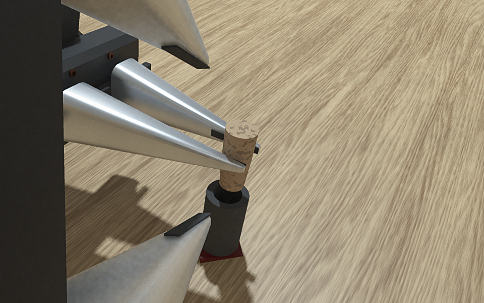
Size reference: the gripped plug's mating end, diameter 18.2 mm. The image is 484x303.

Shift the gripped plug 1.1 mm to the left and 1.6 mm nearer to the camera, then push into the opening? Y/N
No. That move goes the wrong way. Shift the gripped plug 1.1 mm to the left and 1.6 mm further from the camera. Then push it straight in.
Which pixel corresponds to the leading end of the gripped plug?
(231, 183)
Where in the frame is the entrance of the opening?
(227, 193)
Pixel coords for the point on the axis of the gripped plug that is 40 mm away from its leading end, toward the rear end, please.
(241, 130)
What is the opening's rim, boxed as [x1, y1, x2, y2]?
[213, 183, 242, 203]
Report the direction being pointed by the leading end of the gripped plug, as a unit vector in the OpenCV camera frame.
[-0.16, 0.79, 0.59]
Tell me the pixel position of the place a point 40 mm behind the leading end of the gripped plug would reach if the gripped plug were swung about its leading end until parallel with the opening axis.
(241, 130)
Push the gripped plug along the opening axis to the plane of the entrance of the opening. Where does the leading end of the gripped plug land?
(229, 195)
